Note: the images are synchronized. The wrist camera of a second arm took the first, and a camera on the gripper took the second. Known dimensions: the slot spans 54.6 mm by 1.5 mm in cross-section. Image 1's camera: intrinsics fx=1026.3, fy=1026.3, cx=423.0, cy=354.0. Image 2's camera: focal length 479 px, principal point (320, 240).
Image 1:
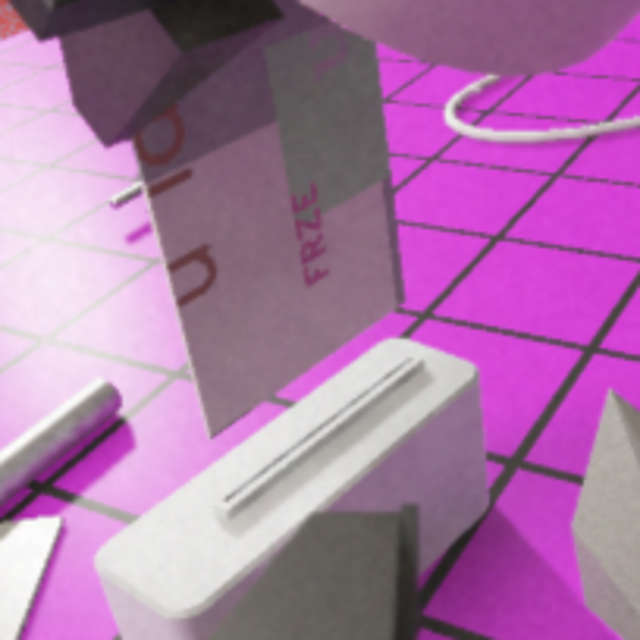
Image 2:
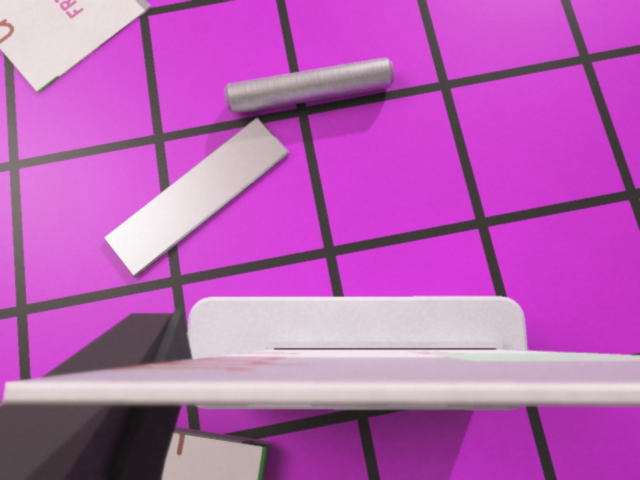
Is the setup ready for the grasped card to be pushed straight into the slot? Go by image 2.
Yes. It's lined up and straight, so push it straight in.
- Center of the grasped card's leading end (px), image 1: (315, 365)
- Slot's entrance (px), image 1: (325, 423)
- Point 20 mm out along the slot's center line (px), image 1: (310, 339)
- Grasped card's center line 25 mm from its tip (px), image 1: (295, 250)
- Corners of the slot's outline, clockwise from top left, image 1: (224, 497), (407, 358), (412, 360), (230, 500)
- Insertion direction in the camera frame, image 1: [0.09, 0.83, 0.55]
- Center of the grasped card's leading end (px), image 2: (391, 352)
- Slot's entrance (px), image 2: (384, 351)
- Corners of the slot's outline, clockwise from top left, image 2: (277, 347), (493, 347), (493, 354), (277, 354)
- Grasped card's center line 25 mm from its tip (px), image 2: (409, 355)
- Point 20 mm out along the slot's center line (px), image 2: (394, 352)
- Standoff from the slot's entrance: 14.1 mm
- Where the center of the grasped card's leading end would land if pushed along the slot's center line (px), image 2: (384, 351)
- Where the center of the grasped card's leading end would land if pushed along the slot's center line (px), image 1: (326, 423)
